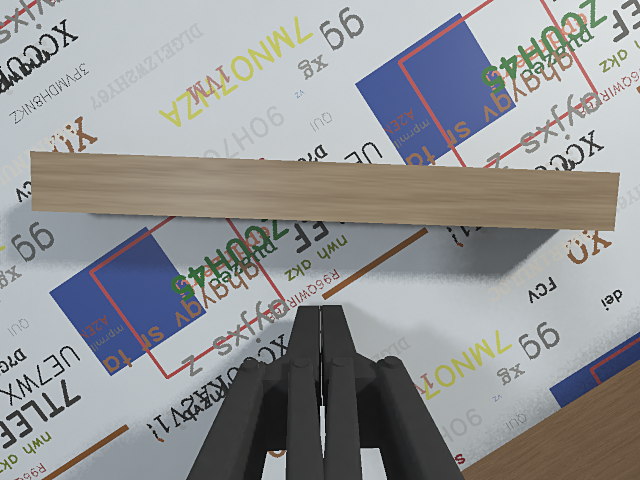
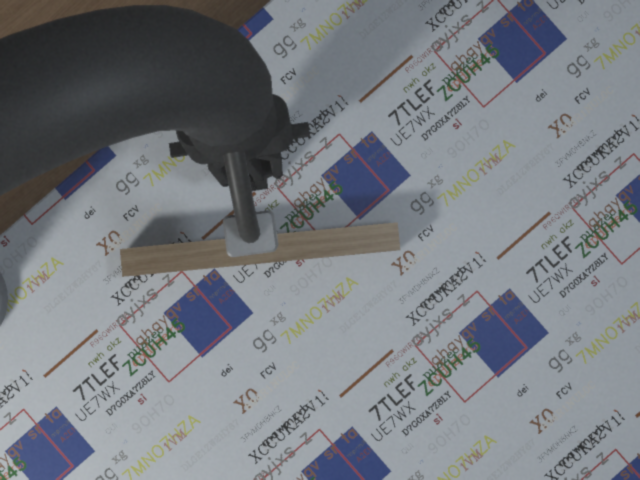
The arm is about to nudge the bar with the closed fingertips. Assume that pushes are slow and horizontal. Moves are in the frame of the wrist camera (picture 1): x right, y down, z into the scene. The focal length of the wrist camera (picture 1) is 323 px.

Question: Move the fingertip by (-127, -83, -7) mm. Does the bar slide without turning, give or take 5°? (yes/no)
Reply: no

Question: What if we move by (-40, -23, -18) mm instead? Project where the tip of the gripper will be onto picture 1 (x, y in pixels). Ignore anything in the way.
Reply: (219, 284)
